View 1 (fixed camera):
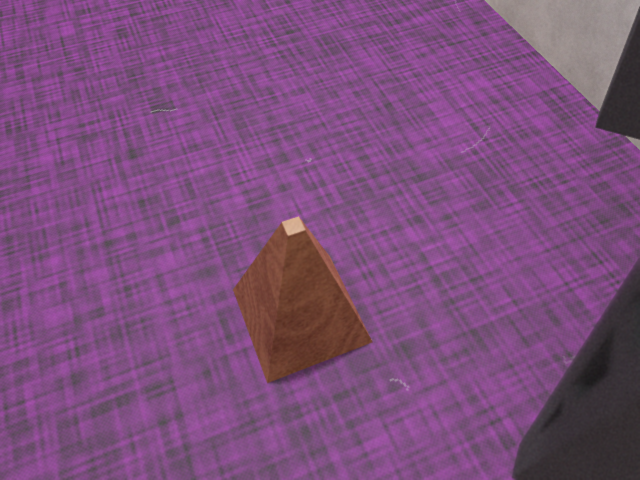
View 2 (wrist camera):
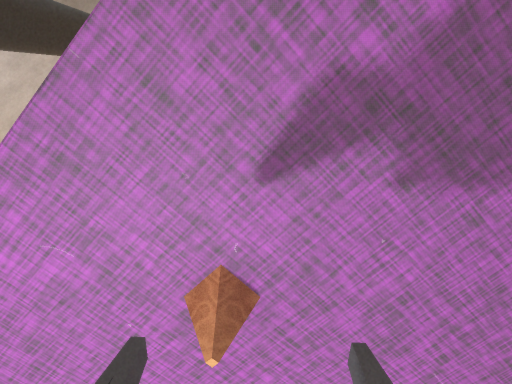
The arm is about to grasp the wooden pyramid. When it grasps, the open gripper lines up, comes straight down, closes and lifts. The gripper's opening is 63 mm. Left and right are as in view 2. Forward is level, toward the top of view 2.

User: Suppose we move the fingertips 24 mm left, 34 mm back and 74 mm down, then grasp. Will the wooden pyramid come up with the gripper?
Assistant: No.
